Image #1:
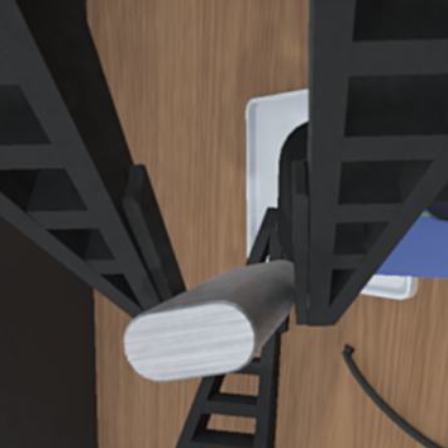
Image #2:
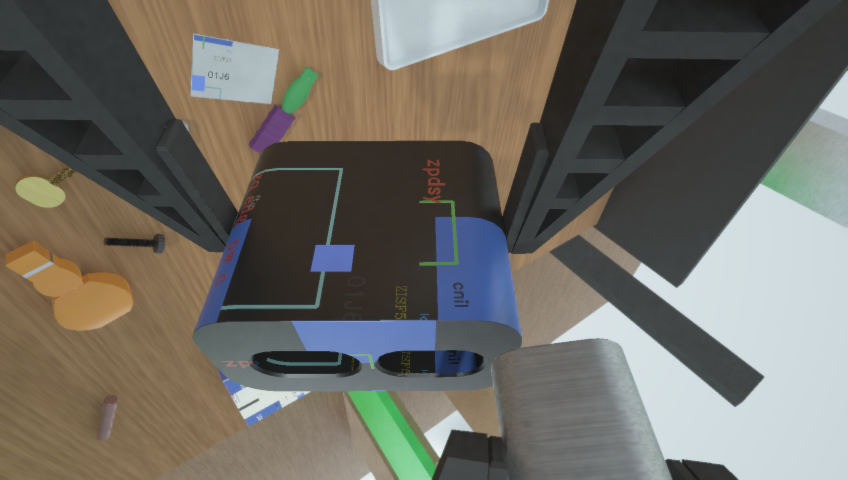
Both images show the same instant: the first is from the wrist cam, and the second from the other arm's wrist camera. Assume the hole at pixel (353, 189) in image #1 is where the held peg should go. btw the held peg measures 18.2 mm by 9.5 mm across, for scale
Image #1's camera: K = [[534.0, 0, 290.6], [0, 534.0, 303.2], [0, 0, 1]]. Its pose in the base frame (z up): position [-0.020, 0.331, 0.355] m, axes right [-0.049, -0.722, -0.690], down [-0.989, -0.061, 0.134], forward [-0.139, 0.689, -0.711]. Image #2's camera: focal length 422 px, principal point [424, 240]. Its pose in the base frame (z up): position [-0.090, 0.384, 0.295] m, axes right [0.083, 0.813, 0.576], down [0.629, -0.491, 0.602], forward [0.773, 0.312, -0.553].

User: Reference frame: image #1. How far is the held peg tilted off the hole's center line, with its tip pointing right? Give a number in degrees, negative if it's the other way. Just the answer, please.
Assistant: +1.5

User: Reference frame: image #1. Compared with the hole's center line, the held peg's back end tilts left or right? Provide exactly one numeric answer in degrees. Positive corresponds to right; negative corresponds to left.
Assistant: -1.5

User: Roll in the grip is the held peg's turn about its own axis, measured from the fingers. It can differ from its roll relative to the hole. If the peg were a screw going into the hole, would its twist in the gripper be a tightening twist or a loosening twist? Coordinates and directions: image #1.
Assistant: It would be a loosening twist of 10.0 degrees.

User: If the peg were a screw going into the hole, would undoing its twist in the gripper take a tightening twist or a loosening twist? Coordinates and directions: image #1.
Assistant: It would take a tightening twist of 10.0 degrees.

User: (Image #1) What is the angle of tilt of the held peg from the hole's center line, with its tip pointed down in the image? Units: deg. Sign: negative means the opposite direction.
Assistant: -3.4

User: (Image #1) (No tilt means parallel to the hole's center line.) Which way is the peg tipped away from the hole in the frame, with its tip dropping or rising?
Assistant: rising

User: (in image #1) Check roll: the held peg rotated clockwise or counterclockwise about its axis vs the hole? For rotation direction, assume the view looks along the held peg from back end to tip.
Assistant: counterclockwise

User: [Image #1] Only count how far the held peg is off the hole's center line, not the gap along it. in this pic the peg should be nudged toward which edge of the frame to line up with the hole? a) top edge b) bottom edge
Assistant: a

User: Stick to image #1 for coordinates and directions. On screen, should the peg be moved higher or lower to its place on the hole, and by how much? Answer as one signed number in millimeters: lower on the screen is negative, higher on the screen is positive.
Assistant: +19.4 mm
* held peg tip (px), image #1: [261, 287]
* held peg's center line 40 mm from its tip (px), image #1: [189, 341]
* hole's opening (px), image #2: [430, 364]
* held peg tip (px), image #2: [554, 358]
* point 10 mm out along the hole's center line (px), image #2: [431, 419]
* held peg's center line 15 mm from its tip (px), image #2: [584, 475]
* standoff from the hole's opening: 7.5 mm
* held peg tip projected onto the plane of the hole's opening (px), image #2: [544, 311]
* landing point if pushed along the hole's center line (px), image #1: [268, 283]
